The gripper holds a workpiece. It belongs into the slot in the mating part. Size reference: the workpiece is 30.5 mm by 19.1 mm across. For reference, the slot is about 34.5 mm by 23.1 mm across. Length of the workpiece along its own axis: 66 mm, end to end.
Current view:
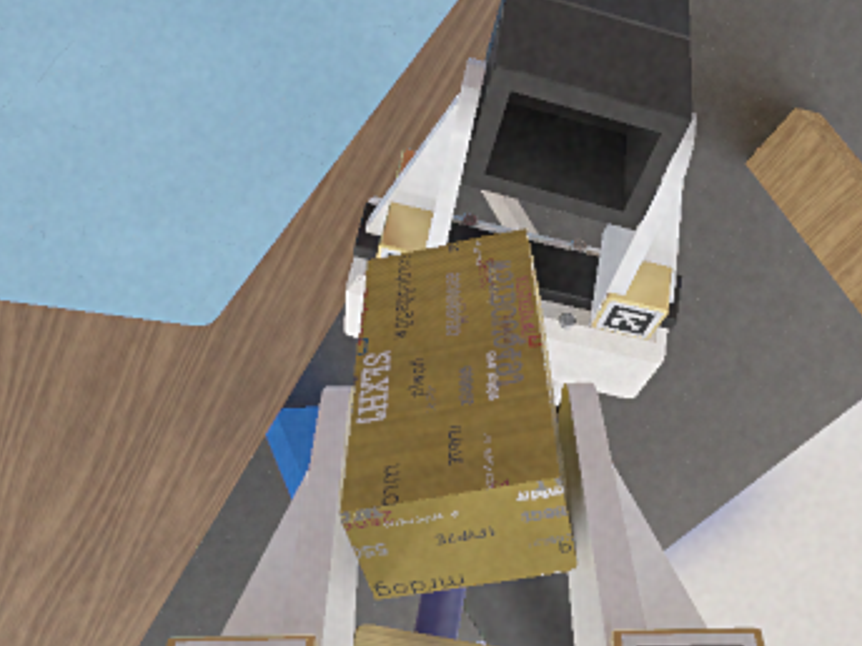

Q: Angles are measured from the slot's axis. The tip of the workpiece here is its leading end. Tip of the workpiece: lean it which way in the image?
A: Right

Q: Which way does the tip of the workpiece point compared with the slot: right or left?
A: Left
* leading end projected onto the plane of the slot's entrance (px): [486, 131]
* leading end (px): [457, 286]
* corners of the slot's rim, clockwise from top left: [510, 90], [661, 133], [623, 211], [484, 174]
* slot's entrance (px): [569, 154]
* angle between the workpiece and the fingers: 8°
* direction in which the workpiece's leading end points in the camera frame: [0.00, -0.66, 0.75]

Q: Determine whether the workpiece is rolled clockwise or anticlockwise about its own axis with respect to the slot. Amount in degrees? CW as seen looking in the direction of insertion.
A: anticlockwise, 26°

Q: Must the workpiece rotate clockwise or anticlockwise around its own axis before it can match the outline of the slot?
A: clockwise

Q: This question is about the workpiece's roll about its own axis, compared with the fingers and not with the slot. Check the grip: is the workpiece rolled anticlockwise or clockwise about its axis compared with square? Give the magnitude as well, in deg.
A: anticlockwise, 12°

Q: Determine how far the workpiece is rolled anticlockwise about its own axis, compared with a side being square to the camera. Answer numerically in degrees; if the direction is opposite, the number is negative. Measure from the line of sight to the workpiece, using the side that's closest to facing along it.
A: 12
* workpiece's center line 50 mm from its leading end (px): [460, 462]

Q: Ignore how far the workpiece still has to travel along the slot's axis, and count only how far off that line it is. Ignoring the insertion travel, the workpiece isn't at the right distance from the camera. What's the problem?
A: It's too close to the camera.

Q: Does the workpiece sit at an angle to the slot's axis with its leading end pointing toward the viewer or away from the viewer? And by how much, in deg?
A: away, 13°

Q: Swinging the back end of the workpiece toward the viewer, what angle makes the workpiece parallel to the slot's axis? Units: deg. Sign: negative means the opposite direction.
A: -13

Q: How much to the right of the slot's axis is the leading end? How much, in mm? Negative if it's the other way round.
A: -19.5

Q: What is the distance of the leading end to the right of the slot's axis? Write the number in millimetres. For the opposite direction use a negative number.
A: -19.5
